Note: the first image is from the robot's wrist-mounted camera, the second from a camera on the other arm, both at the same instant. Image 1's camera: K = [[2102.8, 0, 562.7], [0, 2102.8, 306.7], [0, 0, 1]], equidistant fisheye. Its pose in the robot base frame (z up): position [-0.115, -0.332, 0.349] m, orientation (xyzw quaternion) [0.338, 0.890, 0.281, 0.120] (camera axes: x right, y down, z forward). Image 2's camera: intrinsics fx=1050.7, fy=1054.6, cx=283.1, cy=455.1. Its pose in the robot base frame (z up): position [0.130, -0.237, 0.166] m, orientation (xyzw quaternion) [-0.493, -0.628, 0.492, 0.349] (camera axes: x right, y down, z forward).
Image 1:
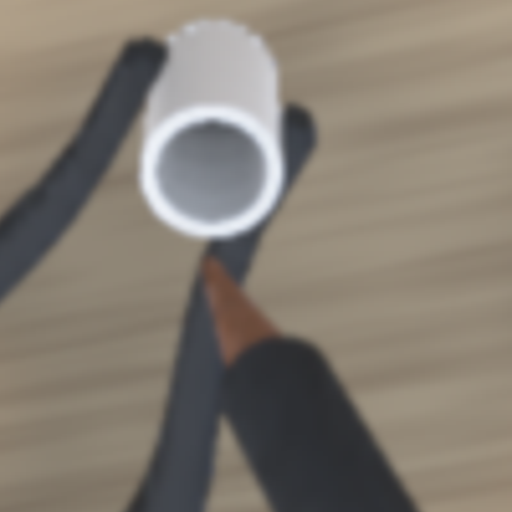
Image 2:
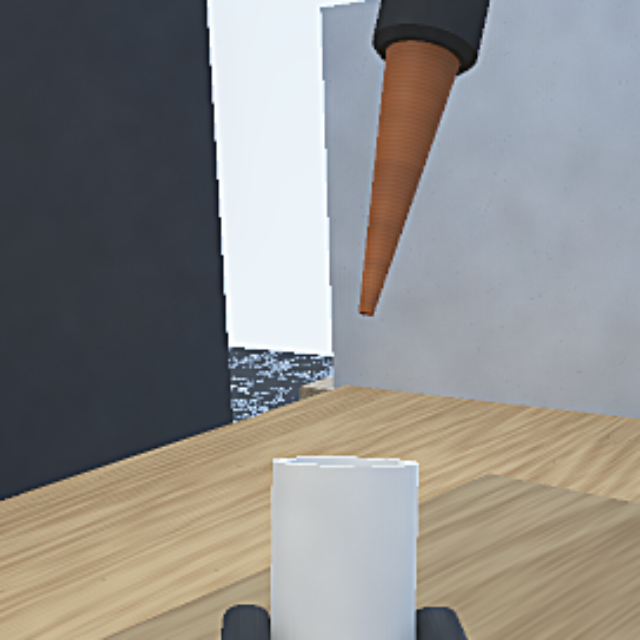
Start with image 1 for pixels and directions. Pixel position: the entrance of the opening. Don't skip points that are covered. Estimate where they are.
(211, 172)
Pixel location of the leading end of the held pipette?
(208, 263)
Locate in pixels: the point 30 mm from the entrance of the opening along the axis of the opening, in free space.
(209, 276)
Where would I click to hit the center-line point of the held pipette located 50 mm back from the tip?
(324, 476)
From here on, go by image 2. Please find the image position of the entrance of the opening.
(345, 461)
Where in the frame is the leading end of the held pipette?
(365, 313)
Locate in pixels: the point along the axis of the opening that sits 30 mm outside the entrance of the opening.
(350, 206)
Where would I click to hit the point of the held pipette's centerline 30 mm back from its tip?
(421, 62)
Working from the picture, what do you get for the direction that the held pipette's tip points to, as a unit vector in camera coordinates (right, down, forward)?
[-0.22, 0.97, -0.05]
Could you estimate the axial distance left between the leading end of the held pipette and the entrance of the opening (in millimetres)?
17.2 mm
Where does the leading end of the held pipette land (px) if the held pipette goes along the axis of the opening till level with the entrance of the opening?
(362, 464)
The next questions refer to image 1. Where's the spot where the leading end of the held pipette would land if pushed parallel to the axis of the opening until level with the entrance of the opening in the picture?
(209, 204)
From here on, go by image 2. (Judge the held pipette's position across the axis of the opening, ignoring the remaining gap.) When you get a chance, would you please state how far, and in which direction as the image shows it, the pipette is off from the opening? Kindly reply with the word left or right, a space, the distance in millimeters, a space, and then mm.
right 2.1 mm
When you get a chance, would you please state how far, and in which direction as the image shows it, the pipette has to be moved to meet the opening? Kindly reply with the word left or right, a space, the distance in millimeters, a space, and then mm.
left 2.1 mm
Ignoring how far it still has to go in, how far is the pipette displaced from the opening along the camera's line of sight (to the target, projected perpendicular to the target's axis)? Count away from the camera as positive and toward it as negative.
-3.9 mm
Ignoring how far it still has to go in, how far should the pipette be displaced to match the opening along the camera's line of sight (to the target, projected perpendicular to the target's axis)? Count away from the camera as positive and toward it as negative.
+3.9 mm
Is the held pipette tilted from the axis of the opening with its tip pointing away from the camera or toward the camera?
toward
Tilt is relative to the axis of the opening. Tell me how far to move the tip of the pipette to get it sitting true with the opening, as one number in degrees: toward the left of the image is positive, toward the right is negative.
-11°
